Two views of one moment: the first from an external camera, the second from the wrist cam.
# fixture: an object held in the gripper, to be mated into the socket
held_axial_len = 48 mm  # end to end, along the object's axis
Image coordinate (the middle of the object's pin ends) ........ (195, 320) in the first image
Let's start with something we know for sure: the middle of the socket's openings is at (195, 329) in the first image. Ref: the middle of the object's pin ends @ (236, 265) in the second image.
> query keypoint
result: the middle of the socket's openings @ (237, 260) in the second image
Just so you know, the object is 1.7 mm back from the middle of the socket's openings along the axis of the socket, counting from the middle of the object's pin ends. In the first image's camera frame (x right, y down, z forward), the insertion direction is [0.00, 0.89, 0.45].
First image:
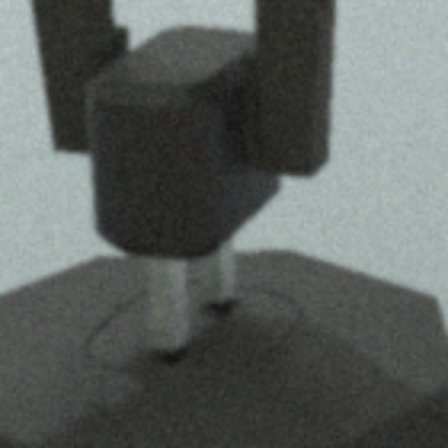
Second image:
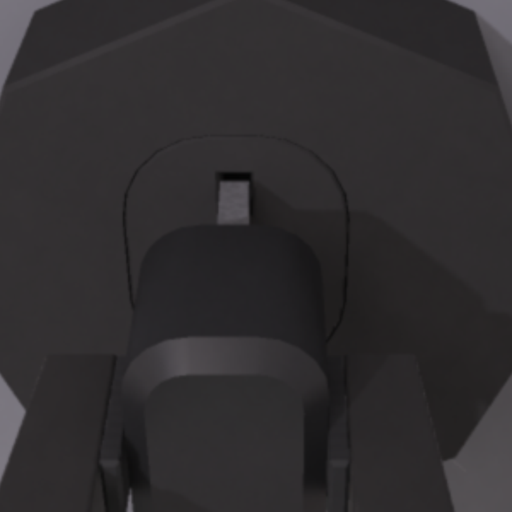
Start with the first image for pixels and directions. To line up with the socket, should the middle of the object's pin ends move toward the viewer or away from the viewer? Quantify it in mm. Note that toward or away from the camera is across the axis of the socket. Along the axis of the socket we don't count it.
0.2 mm toward
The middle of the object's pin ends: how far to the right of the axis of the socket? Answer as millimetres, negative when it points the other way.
0.1
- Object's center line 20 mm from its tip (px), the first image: (190, 212)
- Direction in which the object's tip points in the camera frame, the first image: [-0.01, 0.89, 0.45]
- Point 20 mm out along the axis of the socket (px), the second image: (233, 339)
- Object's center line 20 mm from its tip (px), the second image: (233, 345)
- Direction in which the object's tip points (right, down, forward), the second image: [0.00, -0.62, 0.79]
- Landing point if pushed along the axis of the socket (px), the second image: (237, 259)
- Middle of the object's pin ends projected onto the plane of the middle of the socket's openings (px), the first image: (195, 329)
